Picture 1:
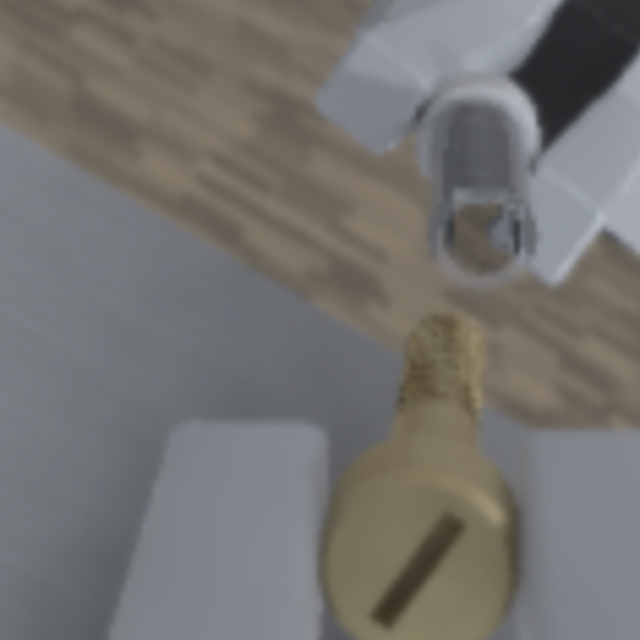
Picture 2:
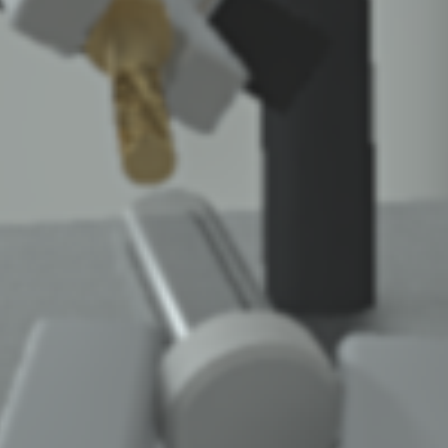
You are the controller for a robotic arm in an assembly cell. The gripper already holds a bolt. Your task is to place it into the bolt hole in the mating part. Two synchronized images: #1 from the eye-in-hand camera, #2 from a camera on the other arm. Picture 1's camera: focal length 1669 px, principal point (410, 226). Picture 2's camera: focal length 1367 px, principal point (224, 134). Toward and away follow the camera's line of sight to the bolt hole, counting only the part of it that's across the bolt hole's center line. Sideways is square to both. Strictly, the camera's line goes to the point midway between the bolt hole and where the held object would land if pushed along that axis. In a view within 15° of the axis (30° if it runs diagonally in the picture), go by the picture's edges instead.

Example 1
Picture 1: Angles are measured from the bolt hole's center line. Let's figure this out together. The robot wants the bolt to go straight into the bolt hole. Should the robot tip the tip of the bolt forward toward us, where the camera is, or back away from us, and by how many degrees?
Forward toward us, 8.2 degrees.
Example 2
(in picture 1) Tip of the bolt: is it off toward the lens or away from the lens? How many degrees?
Away from the lens, 8.2°
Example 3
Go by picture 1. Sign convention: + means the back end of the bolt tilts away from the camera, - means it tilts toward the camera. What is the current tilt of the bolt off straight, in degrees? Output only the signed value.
-8.2
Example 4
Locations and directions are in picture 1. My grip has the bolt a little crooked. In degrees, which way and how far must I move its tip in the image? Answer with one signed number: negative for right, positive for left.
2.0°
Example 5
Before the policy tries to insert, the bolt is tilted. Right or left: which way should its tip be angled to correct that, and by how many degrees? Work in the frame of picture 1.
Left, 2.0 degrees
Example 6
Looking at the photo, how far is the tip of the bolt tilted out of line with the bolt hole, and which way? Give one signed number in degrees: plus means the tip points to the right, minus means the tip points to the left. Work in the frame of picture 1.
2.0°
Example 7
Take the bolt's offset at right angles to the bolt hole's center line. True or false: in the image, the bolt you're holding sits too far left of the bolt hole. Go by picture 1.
True
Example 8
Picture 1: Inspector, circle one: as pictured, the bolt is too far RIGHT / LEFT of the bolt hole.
Left
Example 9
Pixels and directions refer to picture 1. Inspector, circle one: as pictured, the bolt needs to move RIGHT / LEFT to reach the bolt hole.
Right
